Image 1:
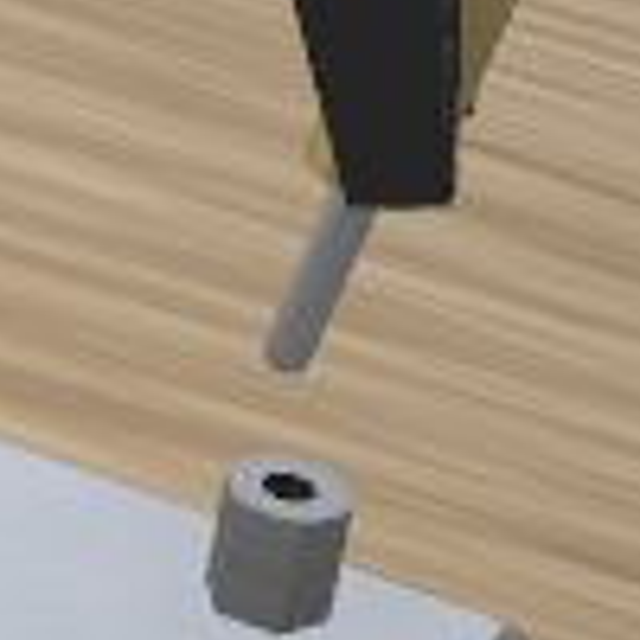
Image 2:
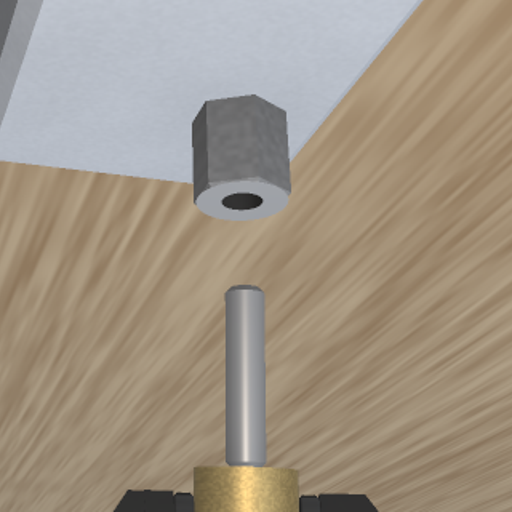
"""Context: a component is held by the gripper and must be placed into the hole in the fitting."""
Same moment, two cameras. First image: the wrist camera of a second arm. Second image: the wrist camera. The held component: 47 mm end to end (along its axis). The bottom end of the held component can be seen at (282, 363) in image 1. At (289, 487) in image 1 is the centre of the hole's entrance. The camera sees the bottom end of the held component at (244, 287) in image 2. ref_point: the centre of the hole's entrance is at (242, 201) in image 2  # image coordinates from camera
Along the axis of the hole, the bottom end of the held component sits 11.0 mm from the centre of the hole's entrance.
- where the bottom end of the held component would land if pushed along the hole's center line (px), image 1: (257, 483)
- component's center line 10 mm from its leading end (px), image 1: (328, 259)
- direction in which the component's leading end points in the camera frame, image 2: [0.03, -0.95, 0.30]
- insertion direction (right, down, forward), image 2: [0.02, -0.88, 0.48]

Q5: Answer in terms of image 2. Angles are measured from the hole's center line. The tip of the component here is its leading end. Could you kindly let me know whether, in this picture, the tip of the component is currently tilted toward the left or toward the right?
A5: The tip is tilted toward the right.

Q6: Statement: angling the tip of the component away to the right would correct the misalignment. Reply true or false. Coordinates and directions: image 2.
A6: false

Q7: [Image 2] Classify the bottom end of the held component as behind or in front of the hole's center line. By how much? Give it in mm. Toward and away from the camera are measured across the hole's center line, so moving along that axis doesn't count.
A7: in front, 2.6 mm

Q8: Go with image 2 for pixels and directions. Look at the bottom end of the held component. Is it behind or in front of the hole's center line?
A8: in front
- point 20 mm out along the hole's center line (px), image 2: (250, 380)

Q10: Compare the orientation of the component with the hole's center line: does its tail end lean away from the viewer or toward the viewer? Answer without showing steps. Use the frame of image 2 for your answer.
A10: away

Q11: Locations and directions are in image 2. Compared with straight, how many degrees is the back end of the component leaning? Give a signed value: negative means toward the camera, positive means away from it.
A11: +10.8°
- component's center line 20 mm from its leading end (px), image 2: (246, 490)
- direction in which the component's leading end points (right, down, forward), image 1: [-0.32, 0.85, 0.42]
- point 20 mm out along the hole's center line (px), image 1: (335, 267)
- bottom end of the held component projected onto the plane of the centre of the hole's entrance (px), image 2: (240, 191)
